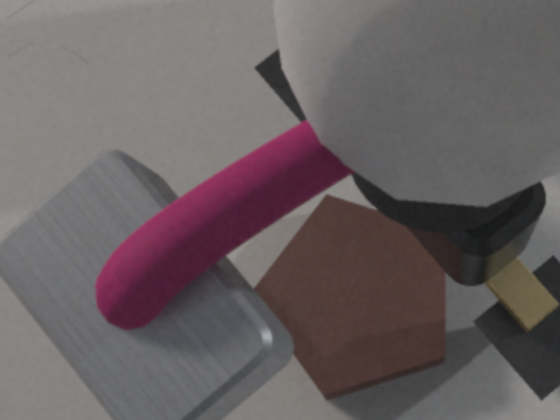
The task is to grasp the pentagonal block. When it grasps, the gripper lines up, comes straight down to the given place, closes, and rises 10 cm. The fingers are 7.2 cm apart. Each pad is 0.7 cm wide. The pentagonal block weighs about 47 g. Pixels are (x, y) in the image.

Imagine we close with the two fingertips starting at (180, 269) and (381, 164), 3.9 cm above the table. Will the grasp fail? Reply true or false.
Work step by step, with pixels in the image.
Way in: clear.
Between the pads: nothing. They close 2.2 cm short of it.
Answer: true
